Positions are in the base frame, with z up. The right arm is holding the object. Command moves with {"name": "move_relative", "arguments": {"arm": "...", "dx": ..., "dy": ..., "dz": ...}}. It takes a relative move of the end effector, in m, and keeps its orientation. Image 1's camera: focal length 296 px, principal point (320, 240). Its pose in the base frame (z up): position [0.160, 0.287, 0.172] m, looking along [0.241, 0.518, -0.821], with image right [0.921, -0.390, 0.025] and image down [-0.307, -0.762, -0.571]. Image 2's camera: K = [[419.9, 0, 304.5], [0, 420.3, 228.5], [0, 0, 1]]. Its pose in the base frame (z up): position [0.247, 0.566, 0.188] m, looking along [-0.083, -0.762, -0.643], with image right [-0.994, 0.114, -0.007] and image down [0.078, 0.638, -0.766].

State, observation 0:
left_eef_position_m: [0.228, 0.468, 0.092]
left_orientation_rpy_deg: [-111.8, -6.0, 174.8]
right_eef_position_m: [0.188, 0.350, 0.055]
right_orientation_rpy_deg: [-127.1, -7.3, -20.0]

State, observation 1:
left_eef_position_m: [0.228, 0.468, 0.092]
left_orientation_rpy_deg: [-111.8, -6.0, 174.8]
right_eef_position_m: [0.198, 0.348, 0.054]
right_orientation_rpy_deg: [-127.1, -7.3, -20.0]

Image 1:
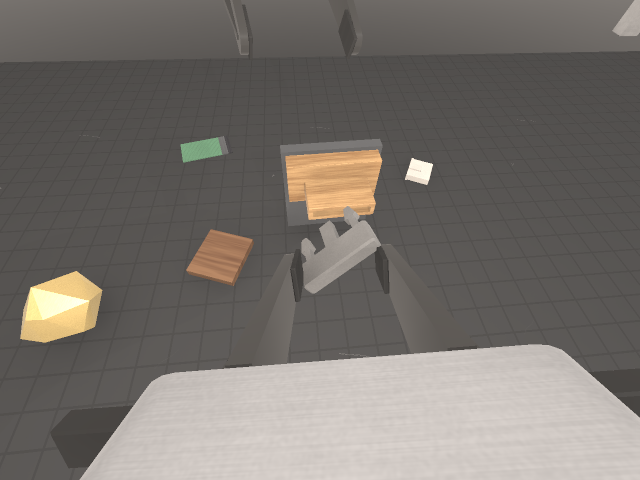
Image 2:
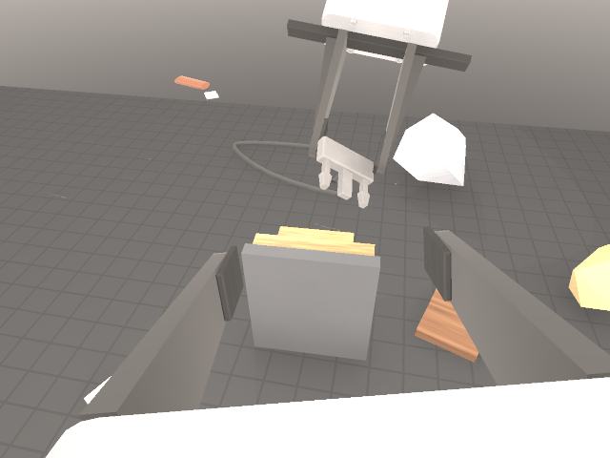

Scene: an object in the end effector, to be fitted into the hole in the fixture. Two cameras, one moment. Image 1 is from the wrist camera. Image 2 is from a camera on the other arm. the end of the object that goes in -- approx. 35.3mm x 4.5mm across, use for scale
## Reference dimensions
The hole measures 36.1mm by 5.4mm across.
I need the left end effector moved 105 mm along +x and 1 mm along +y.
{"name": "move_relative", "arguments": {"arm": "left", "dx": 0.105, "dy": 0.001, "dz": 0.000}}

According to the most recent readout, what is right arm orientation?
[-127.1, -7.3, -20.0]
